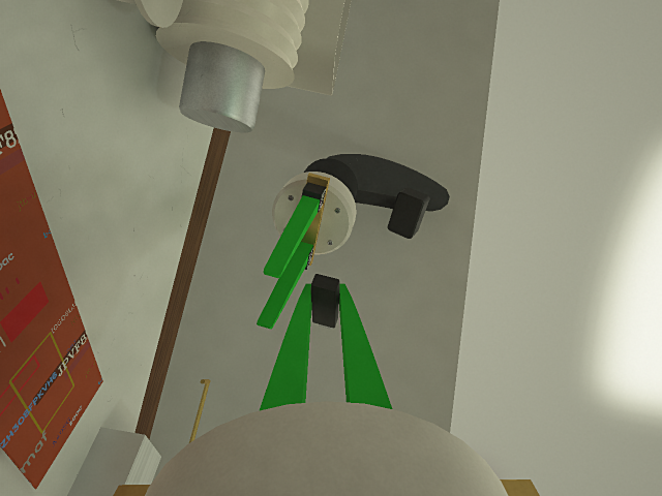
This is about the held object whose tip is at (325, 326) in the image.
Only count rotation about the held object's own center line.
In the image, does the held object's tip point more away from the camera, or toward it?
away
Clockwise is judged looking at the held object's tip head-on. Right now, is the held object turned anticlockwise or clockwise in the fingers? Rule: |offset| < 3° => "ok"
anticlockwise
